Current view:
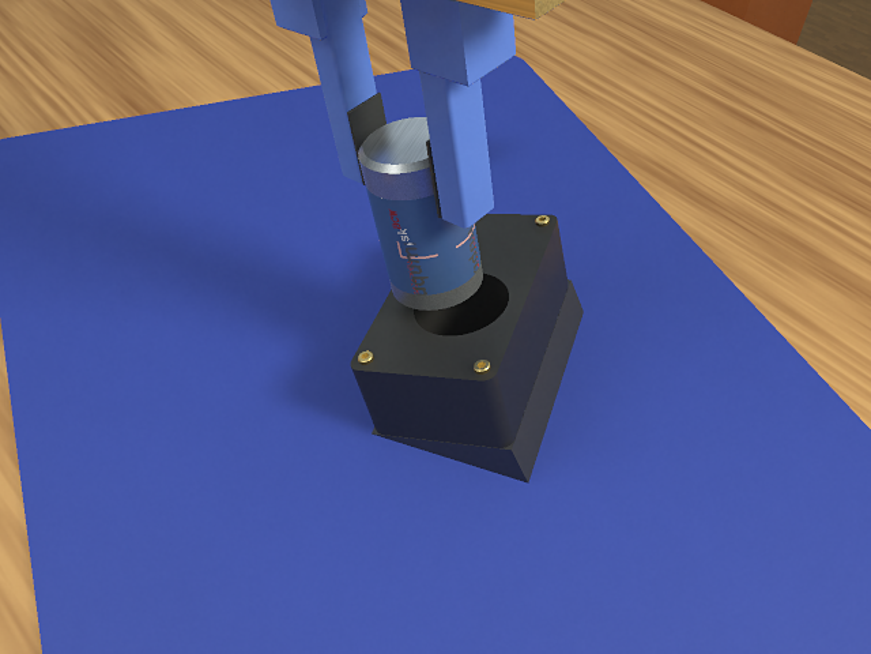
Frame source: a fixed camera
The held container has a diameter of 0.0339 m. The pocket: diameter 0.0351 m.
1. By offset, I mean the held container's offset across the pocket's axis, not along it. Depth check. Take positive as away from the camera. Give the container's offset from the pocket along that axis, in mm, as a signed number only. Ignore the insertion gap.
+10.8
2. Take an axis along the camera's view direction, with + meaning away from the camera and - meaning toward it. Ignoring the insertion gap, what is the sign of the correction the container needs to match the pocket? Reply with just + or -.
-
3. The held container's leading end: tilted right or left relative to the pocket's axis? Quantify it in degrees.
left, 3°
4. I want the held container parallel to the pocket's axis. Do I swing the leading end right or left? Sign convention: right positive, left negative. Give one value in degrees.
+3
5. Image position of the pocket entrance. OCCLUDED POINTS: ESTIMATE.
[461, 303]
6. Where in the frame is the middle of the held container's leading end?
[438, 284]
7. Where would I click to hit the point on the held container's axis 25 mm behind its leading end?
[426, 228]
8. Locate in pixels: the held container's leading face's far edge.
[431, 261]
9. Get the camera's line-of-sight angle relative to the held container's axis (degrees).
52°
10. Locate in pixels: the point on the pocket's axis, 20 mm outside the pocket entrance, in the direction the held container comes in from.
[449, 259]
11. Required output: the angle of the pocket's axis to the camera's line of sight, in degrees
52°
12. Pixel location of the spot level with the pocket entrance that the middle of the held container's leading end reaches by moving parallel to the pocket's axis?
[439, 290]
